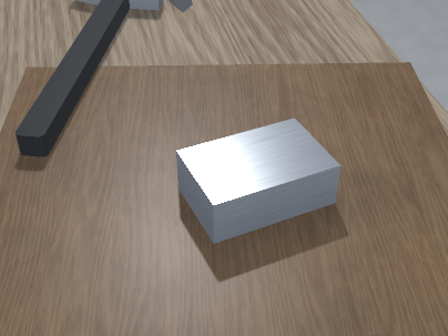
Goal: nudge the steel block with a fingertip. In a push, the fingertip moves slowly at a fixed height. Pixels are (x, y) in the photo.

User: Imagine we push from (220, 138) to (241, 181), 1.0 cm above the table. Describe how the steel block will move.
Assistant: It slides, and turns counterclockwise by about 35° (seen from above).
